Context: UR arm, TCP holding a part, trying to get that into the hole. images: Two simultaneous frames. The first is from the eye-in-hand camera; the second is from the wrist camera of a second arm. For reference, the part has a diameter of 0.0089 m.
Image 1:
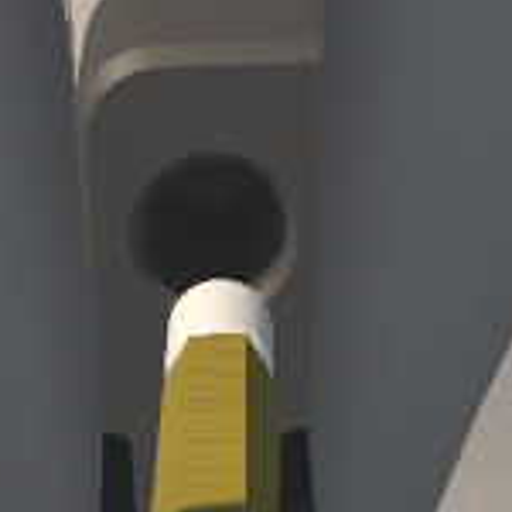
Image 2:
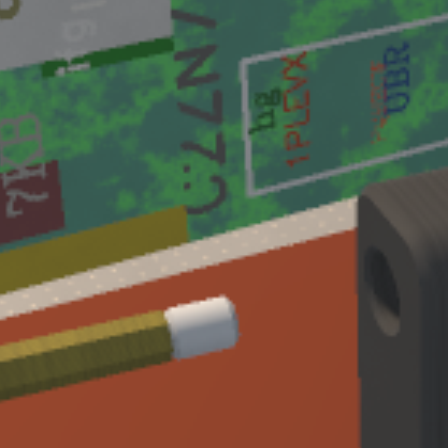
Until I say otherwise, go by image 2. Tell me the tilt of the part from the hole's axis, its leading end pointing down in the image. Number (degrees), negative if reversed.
+1
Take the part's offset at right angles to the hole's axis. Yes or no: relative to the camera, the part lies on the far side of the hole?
No
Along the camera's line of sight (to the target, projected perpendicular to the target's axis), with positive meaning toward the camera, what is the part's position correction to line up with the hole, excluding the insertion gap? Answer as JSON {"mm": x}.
{"mm": -1}
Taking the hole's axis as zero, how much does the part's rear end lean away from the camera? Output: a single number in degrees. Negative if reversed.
+2
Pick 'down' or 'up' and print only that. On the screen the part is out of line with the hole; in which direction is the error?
up
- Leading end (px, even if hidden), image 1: (220, 325)
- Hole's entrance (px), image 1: (213, 237)
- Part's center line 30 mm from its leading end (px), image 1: (215, 483)
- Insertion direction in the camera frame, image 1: [-0.02, -0.53, 0.85]
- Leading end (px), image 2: (233, 320)
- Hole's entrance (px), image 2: (381, 290)
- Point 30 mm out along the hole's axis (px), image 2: (218, 331)
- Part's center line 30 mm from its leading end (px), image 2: (54, 361)
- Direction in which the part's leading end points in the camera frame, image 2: [0.90, -0.17, 0.39]
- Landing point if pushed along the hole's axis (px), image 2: (381, 284)
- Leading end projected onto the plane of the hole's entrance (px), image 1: (213, 222)
